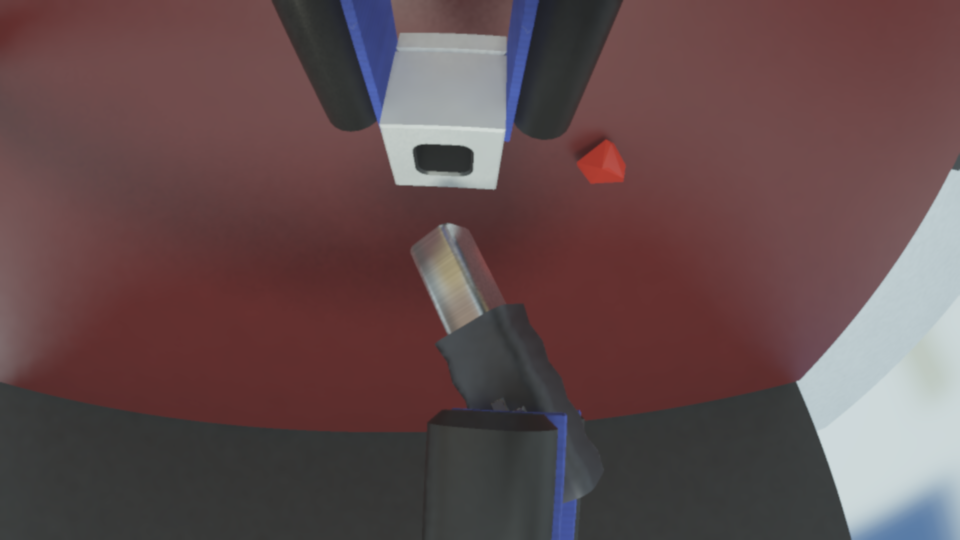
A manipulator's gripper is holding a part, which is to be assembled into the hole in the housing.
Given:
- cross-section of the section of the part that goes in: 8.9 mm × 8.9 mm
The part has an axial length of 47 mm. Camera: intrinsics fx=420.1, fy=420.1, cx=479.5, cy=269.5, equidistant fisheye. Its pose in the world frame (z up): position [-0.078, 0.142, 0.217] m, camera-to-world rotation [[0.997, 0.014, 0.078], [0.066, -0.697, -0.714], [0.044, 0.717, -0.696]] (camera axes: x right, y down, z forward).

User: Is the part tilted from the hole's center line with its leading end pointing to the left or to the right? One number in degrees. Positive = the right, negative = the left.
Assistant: -27
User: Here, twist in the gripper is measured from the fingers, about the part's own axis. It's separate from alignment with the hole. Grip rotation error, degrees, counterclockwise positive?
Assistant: +13°
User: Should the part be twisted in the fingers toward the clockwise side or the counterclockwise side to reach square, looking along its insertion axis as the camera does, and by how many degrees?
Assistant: the clockwise side, 13 degrees
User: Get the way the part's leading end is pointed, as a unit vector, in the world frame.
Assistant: [-0.42, 0.36, -0.83]
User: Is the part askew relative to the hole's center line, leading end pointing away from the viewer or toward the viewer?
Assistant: away
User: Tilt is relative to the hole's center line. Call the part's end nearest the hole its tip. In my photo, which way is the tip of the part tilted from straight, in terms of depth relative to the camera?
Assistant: Away from the camera
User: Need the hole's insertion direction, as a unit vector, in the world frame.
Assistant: [0.05, 0.46, -0.89]
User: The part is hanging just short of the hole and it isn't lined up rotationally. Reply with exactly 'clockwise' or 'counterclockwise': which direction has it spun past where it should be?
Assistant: counterclockwise
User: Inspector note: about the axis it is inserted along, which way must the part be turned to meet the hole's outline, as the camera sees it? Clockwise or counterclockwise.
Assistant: clockwise
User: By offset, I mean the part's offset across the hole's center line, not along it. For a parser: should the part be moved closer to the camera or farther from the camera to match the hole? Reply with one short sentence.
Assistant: It should be moved closer to the camera.
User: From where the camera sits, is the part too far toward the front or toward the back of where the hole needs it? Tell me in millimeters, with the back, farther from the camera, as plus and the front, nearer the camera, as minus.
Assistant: +3.6 mm
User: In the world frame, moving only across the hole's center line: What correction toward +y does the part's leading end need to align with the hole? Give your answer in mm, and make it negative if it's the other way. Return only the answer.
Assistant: 3.2
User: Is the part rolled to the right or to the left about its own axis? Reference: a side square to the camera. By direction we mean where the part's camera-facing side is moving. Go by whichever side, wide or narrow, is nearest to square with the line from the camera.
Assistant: left
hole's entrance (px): (443, 161)
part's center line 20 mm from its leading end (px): (489, 344)
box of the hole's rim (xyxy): [414, 145, 471, 175]
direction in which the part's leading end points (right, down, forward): [-0.43, -0.86, 0.29]
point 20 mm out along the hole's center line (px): (434, 268)
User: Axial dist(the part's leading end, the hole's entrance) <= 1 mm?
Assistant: no
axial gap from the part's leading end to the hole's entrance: 13.6 mm
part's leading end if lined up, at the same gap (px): (437, 231)
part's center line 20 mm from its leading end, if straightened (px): (430, 355)
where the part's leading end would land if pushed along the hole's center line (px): (445, 171)
